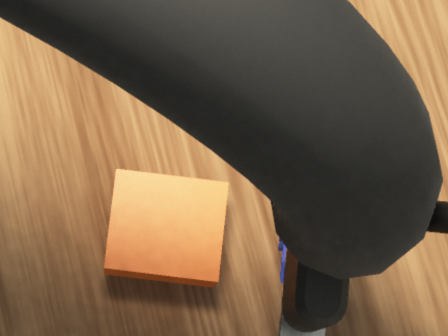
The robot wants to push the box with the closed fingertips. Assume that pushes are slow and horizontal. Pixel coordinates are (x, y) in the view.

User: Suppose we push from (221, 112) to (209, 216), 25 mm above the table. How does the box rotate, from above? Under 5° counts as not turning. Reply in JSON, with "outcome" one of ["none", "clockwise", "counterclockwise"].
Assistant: {"outcome": "clockwise"}
